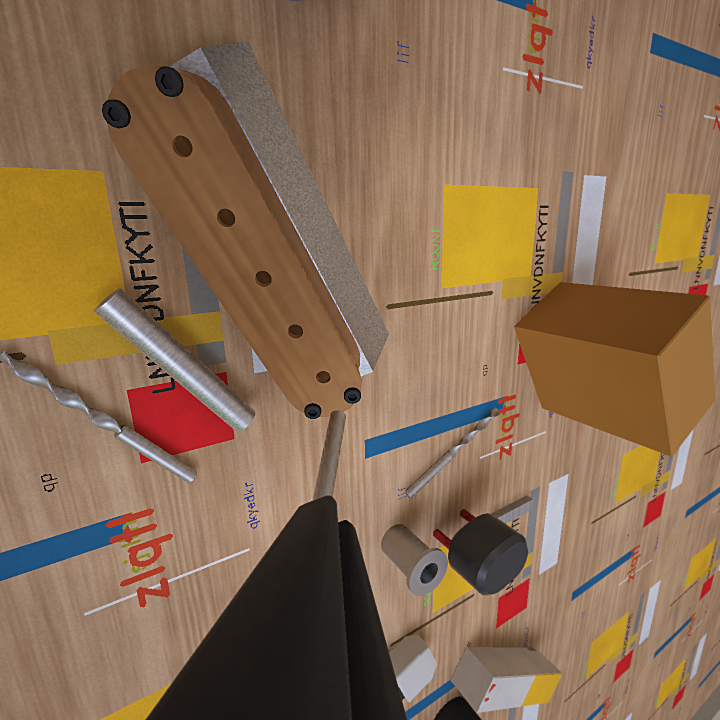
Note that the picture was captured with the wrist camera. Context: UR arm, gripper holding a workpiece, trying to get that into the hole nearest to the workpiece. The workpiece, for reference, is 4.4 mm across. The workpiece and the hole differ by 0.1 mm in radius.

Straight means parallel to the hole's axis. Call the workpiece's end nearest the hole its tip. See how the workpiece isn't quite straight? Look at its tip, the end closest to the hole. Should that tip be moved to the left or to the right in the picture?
Left
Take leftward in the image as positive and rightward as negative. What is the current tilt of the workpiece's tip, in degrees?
-7.0°
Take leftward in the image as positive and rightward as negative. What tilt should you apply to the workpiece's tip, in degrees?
7.0°
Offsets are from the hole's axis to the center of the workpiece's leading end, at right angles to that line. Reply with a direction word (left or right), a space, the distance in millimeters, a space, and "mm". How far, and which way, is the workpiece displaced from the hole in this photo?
right 5.0 mm
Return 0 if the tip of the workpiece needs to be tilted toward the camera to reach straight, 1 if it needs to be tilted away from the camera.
1
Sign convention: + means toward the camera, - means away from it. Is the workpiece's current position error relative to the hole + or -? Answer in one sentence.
The error is +.
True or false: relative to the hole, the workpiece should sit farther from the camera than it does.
True
